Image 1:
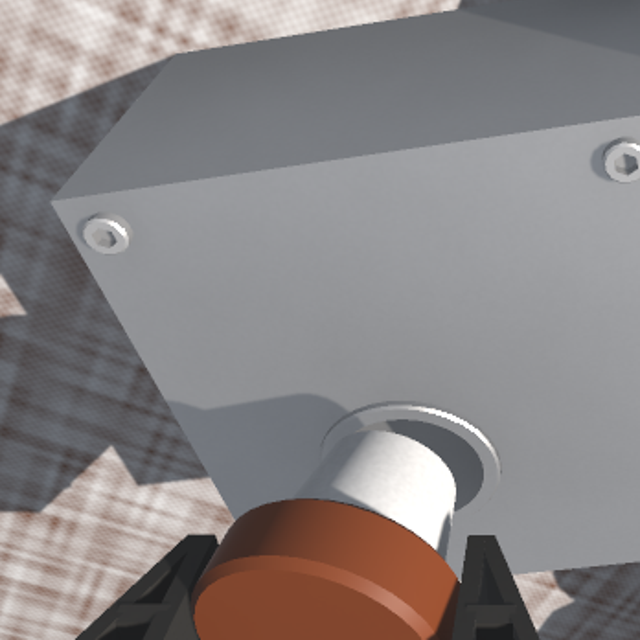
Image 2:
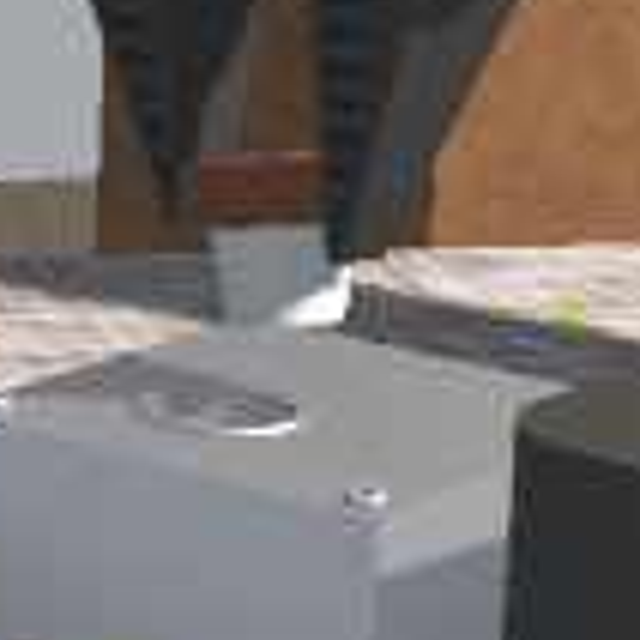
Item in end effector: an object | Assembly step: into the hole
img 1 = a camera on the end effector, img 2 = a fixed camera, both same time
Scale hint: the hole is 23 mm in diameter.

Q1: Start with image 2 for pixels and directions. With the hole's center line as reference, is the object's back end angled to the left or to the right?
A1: Left
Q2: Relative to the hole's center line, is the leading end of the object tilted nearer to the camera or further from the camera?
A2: Nearer
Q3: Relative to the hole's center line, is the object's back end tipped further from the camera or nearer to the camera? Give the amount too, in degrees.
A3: Further, 7°
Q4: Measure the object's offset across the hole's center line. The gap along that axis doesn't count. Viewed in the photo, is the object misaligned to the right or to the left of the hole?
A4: Right
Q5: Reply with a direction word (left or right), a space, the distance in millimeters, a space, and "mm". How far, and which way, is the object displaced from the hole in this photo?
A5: right 9 mm
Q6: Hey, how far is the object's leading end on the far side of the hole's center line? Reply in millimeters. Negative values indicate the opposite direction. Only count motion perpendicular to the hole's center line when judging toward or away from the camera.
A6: +9
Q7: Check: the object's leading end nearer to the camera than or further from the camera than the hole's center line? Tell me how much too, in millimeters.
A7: Further, 9 mm
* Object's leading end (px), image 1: (391, 478)
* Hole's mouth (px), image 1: (409, 471)
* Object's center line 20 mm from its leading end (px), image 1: (334, 609)
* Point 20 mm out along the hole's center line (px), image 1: (387, 587)
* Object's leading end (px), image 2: (286, 319)
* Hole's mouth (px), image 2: (224, 404)
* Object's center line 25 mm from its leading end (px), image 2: (277, 162)
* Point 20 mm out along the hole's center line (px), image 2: (231, 280)
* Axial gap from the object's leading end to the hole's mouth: 12 mm
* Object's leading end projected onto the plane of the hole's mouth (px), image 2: (283, 393)
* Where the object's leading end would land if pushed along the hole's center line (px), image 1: (405, 413)
